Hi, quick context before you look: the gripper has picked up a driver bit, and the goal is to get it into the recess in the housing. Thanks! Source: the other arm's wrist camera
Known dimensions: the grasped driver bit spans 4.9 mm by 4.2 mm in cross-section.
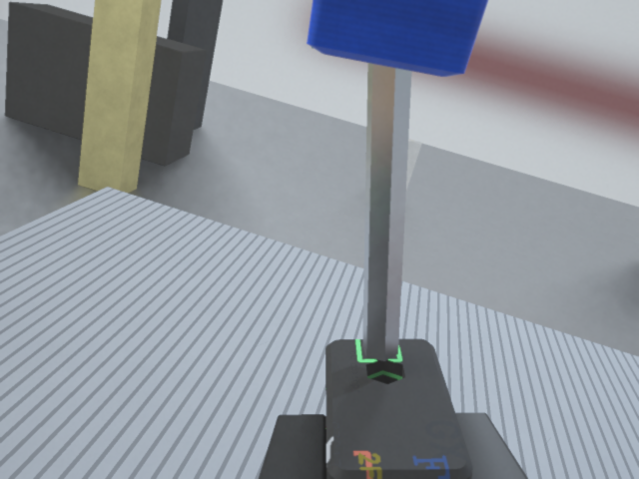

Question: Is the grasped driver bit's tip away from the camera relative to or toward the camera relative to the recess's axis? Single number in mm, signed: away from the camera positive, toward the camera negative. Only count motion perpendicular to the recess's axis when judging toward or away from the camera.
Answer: 0.8
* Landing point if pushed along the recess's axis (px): [379, 366]
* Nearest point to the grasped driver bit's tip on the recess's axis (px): [386, 356]
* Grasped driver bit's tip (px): [380, 352]
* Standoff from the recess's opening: 2.3 mm
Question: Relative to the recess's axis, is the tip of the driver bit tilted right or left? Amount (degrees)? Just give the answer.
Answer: 0°
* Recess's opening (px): [385, 370]
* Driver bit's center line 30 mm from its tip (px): [387, 125]
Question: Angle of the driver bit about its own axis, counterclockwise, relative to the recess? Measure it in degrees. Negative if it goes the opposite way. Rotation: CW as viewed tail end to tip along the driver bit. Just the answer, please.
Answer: 8
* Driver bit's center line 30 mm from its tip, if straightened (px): [387, 125]
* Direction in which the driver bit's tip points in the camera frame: [0.01, 0.92, 0.39]
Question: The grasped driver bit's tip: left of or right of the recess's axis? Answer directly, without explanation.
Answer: Left
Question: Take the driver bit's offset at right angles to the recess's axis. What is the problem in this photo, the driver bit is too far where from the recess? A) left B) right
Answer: A
